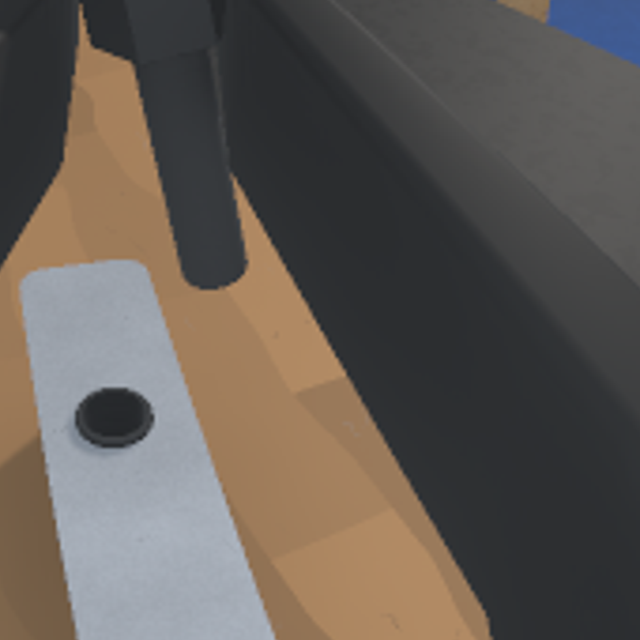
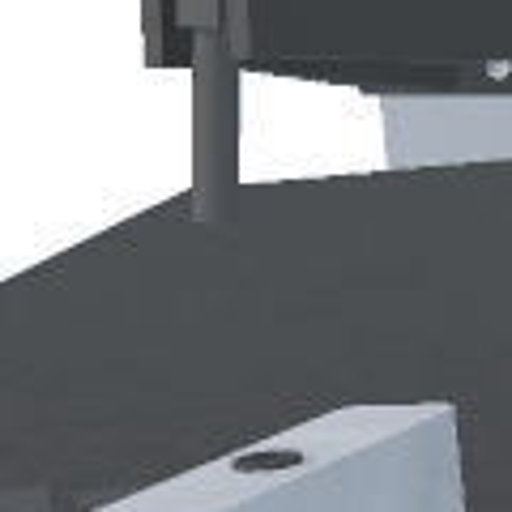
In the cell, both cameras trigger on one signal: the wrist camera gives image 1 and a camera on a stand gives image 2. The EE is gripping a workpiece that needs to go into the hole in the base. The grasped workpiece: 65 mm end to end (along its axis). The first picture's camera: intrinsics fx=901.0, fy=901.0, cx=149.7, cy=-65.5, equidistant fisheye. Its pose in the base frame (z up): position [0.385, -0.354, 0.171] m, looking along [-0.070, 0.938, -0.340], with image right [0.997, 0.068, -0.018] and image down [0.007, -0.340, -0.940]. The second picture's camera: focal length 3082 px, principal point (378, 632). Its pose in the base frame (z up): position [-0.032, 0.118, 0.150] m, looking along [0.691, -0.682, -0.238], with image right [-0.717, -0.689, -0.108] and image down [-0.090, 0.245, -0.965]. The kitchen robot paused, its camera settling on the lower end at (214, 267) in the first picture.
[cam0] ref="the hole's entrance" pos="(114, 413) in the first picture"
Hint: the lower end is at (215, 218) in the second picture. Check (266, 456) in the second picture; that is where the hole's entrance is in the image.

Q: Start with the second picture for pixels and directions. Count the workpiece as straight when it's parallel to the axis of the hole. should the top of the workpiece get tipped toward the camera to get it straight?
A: no

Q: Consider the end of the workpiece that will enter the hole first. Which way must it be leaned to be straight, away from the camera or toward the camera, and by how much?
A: Toward the camera, 7°

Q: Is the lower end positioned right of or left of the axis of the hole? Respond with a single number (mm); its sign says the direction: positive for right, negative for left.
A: -4

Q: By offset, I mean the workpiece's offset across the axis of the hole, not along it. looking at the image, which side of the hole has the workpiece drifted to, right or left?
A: left

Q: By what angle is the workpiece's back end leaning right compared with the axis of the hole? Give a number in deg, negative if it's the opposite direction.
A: 8

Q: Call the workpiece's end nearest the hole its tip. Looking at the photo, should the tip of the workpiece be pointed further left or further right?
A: It should be pointed further right.

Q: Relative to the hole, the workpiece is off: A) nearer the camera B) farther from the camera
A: B

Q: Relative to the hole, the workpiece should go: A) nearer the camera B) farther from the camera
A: A
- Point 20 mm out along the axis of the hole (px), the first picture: (108, 332)
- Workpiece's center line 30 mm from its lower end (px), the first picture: (173, 71)
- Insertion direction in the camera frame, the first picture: [0.02, 0.94, 0.34]
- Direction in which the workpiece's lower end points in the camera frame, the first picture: [0.19, 0.92, 0.34]
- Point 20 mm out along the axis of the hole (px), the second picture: (253, 347)
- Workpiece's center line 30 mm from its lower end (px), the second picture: (217, 53)
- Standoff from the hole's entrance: 42 mm
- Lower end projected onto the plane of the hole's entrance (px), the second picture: (242, 442)
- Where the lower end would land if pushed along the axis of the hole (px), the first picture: (207, 458)

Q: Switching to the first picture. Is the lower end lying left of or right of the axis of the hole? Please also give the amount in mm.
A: Right, 15 mm

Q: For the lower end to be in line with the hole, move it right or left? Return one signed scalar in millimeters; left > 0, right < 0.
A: 15
